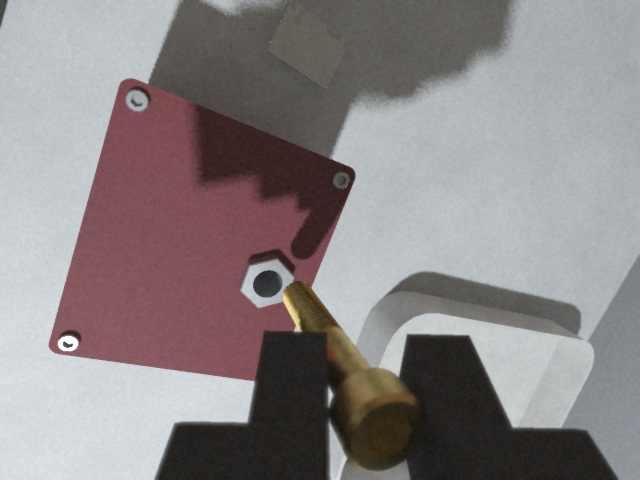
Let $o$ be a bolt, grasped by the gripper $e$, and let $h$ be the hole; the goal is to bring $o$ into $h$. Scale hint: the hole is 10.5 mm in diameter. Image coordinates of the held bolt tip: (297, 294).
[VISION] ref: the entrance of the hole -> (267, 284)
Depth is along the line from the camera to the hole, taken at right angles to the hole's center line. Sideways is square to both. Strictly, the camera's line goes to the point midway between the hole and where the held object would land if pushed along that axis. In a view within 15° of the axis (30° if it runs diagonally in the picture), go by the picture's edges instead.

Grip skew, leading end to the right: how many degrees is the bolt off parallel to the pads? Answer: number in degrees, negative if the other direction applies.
-17

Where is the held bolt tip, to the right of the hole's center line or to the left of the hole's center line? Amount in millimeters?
7.0 mm right

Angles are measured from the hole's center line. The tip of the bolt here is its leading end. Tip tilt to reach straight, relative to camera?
4° toward the camera.

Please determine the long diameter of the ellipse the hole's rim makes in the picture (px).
30

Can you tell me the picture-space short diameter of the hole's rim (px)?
27

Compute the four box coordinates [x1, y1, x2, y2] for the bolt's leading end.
[282, 280, 311, 308]

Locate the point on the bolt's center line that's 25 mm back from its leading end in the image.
(319, 329)

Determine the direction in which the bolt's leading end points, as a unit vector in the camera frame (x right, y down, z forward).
[-0.29, -0.24, 0.93]

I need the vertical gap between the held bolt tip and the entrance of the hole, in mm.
13.4

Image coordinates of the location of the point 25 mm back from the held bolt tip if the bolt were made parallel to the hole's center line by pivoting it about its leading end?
(320, 334)

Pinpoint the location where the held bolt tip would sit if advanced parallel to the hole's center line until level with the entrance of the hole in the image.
(287, 278)
